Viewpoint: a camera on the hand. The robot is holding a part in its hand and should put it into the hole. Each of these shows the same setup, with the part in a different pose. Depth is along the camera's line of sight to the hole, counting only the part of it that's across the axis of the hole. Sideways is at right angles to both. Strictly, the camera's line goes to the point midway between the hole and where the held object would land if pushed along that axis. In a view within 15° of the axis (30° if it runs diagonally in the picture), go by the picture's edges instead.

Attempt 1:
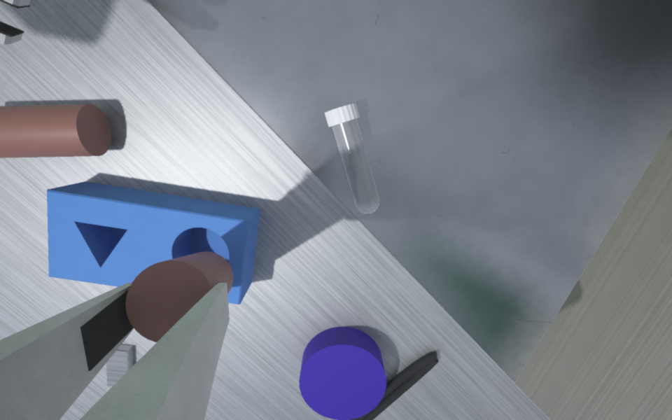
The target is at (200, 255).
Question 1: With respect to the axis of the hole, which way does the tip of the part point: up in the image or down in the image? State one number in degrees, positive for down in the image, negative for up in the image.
17
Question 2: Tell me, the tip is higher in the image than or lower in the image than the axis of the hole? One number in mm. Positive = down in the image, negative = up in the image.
8
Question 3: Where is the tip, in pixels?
(205, 278)
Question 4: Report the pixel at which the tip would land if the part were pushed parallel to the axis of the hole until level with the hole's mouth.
(214, 267)
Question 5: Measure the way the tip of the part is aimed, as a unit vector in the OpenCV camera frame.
[-0.17, 0.07, 0.98]

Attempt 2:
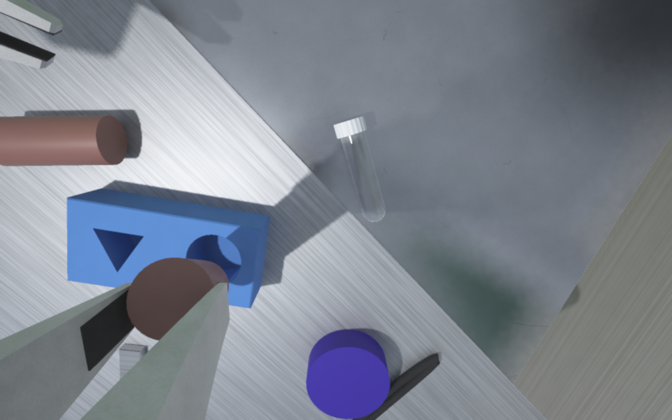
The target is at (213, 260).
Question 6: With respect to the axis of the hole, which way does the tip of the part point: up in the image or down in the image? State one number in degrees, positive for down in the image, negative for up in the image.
22
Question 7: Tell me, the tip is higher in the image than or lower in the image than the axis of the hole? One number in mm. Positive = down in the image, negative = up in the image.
6
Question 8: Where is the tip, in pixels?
(200, 287)
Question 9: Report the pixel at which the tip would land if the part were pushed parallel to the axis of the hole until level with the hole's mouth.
(215, 269)
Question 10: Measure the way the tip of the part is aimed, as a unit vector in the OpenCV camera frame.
[-0.21, 0.15, 0.97]

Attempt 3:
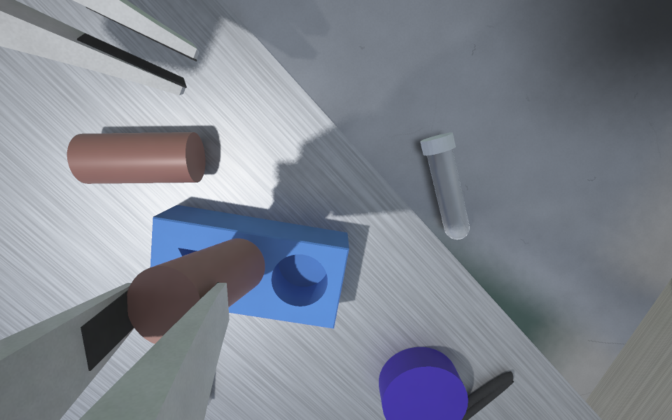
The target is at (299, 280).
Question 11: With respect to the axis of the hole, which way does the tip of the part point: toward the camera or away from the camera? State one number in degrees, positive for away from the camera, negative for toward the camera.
5
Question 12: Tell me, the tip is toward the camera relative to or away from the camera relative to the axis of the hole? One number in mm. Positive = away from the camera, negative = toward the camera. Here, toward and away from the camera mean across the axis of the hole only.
-1
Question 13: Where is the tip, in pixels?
(238, 265)
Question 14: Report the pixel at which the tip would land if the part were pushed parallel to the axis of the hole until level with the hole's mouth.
(245, 256)
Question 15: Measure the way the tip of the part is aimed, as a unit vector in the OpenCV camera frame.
[0.14, -0.07, 0.99]

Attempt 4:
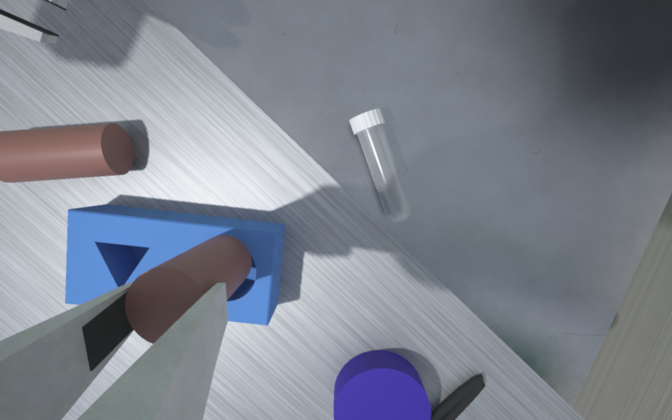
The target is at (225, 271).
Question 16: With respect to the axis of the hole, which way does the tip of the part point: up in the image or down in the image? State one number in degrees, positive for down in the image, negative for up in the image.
0
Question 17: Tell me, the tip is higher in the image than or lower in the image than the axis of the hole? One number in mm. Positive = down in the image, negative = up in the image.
-6
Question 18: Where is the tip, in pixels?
(224, 261)
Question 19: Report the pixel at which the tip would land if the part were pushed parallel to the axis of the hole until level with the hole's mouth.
(224, 261)
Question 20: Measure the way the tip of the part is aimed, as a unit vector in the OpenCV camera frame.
[0.01, -0.11, 0.99]

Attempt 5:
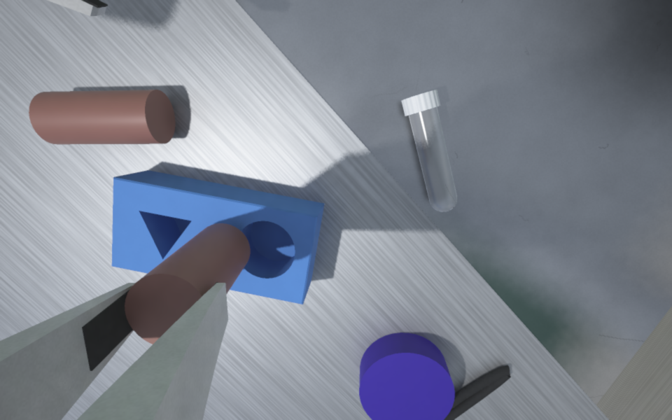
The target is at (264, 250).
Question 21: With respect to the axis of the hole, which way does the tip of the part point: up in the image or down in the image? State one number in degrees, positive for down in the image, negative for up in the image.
0
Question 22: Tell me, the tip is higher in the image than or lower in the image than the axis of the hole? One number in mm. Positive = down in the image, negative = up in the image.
-1
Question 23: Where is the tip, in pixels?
(222, 249)
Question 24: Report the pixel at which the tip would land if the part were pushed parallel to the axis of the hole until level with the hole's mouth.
(226, 246)
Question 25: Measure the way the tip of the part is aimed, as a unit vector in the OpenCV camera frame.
[0.00, -0.23, 0.97]
